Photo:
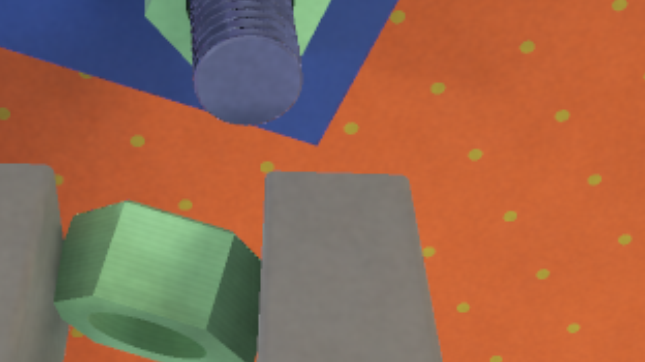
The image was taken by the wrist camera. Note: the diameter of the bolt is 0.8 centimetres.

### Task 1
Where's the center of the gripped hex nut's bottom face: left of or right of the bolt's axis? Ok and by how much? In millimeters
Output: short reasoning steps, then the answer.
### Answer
Leading end at (176, 243), bolt at (248, 83)
Gap along the axis ≈ 6.9 mm
Pushed straight on, it lands at (175, 180)
Its miss has a component of 79.3 px left
Scale that way ≈ 13.96 px/mm
Offset = 79.3 / 13.96 = 5.7 mm
Answer: left, 5.7 mm
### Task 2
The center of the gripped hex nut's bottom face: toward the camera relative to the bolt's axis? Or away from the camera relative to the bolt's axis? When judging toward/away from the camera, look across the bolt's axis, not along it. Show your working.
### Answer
Leading end at (176, 243), bolt at (248, 83)
Gap along the axis ≈ 6.9 mm
Pushed straight on, it lands at (175, 180)
Its miss has a component of 92.7 px away from the camera
Scale that way ≈ 11.24 px/mm
Offset = 92.7 / 11.24 = 8.2 mm
Answer: away
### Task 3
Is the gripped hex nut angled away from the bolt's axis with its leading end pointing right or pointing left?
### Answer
right
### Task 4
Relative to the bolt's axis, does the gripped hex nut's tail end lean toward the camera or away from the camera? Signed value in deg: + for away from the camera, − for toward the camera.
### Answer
30
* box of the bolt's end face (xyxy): [193, 37, 303, 127]
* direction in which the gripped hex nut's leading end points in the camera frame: [0.27, -0.87, 0.42]
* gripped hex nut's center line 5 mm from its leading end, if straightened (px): (177, 293)
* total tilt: 36°
